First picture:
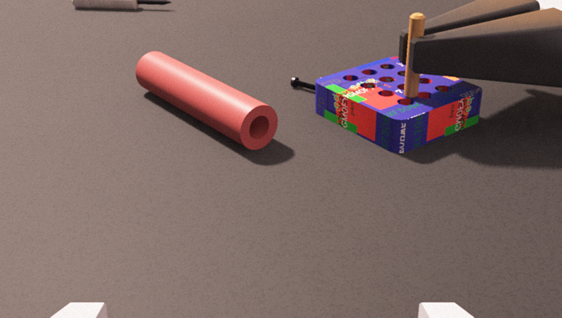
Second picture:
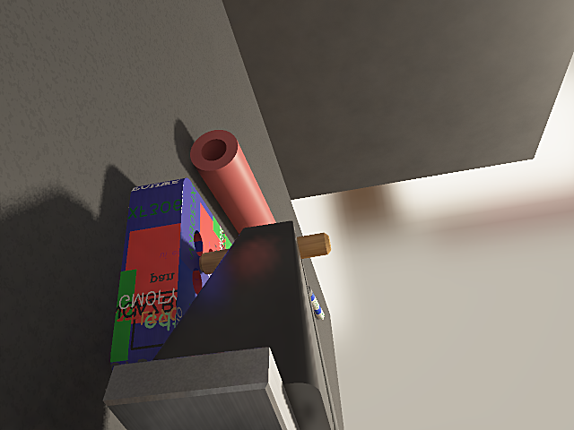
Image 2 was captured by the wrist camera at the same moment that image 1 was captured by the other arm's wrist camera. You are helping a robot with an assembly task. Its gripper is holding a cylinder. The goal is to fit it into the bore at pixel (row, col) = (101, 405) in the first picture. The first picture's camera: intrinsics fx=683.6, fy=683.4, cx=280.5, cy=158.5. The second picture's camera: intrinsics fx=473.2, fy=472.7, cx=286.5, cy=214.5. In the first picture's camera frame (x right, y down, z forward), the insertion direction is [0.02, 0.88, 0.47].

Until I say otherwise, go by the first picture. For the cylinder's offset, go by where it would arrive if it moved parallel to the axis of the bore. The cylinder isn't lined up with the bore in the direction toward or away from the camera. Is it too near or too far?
Too far
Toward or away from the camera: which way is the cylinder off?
Away from the camera
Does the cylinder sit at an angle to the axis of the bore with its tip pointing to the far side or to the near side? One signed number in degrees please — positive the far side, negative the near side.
1
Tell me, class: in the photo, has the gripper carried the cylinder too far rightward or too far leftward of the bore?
It has carried it too far rightward.
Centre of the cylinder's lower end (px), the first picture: [410, 96]
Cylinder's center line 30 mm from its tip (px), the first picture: [415, 35]
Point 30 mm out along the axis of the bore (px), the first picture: [410, 39]
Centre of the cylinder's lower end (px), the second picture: [201, 264]
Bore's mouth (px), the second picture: [198, 243]
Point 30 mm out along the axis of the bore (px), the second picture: [294, 227]
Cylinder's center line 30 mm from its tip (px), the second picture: [297, 248]
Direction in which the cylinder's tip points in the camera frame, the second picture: [-0.97, 0.17, 0.14]
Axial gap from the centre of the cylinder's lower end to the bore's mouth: 0.2 mm
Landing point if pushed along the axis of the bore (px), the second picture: [201, 264]
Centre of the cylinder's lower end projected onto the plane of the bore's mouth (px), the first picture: [410, 96]
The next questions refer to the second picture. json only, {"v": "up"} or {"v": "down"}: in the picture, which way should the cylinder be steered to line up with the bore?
{"v": "up"}
